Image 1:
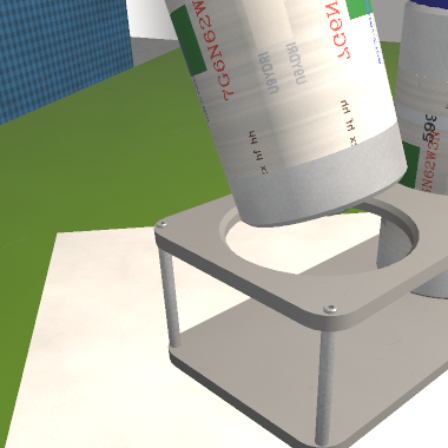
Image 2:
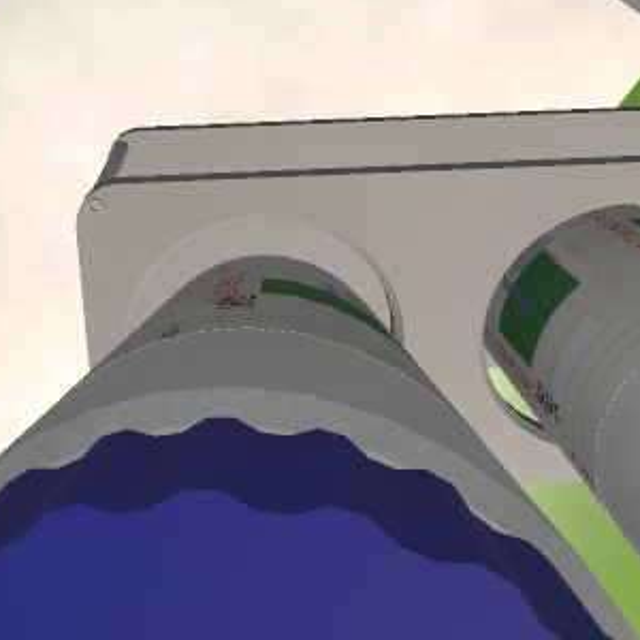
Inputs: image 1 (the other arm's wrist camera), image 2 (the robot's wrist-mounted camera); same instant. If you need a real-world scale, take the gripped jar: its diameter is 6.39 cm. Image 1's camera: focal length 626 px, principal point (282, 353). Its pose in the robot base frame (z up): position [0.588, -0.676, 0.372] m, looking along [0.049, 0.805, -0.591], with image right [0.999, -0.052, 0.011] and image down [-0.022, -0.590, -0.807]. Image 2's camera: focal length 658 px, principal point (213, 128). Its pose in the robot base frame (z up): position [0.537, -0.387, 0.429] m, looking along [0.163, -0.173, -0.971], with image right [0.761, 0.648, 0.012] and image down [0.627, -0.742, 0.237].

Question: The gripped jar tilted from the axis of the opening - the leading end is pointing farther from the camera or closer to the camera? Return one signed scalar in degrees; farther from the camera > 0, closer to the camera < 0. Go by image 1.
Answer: -9

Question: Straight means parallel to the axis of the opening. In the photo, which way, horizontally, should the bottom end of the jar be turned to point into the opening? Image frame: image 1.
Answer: Left

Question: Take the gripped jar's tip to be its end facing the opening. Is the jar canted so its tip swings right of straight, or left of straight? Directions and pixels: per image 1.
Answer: Right

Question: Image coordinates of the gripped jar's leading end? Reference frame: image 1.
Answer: (323, 196)

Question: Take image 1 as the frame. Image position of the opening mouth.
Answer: (318, 227)

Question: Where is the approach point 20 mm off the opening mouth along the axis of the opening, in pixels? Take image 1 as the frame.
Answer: (321, 176)

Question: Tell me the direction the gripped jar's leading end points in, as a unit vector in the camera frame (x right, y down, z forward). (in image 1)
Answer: [0.30, 0.86, 0.42]

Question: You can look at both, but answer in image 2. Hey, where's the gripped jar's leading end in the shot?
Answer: (267, 381)

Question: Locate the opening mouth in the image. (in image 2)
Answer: (263, 346)

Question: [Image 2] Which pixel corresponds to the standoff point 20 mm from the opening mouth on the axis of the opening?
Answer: (270, 392)

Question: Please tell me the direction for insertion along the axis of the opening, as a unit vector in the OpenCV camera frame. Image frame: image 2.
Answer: [-0.01, -0.24, 0.97]

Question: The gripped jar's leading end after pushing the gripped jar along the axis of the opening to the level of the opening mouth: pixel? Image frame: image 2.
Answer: (262, 352)

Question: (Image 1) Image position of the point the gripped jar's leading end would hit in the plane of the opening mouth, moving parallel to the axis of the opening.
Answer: (321, 228)
